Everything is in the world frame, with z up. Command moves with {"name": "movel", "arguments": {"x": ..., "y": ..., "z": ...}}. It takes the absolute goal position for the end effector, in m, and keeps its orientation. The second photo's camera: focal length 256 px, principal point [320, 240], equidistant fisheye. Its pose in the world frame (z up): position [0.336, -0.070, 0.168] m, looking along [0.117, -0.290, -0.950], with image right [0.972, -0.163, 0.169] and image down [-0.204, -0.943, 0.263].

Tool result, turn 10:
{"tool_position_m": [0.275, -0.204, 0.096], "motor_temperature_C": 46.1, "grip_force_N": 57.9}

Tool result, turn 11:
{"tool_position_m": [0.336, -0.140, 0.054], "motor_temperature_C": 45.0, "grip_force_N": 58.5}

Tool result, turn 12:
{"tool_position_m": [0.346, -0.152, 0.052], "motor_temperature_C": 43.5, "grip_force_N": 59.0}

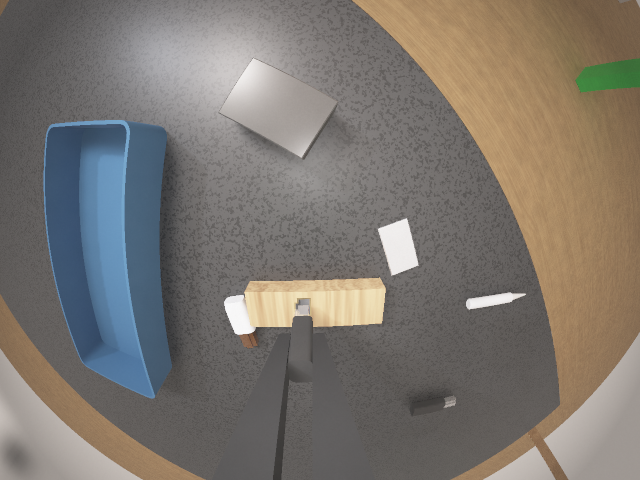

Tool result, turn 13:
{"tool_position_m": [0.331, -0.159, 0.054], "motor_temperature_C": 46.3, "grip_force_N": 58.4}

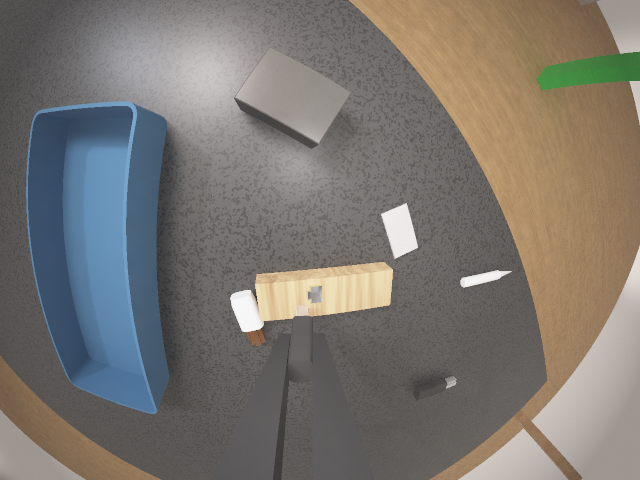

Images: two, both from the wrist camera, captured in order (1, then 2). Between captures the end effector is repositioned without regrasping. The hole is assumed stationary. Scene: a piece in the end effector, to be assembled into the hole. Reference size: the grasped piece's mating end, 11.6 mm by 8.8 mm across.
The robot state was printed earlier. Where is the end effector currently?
[0.331, -0.159, 0.054]

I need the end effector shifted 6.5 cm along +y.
{"name": "movel", "arguments": {"x": 0.331, "y": -0.094, "z": 0.054}}
